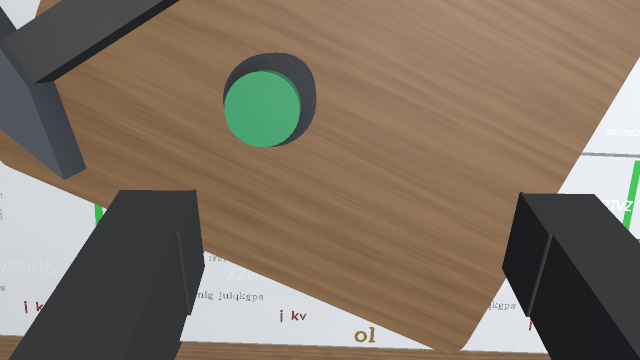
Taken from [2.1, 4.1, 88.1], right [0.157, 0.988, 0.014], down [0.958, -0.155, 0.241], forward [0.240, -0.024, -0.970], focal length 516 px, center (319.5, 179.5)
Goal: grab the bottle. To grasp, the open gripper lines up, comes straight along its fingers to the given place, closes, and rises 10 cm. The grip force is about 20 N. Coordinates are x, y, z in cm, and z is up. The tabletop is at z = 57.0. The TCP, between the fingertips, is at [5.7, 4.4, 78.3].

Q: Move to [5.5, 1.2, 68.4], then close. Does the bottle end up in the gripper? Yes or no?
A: No

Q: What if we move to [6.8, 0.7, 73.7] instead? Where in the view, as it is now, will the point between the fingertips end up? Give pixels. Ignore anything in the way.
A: [224, 231]

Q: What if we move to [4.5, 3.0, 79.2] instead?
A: [274, 198]

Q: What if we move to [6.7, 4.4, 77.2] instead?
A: [358, 255]

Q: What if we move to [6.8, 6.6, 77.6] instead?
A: [460, 253]

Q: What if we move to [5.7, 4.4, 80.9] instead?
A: [370, 287]

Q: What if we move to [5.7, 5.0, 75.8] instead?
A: [370, 193]

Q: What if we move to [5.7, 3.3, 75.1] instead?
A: [303, 196]
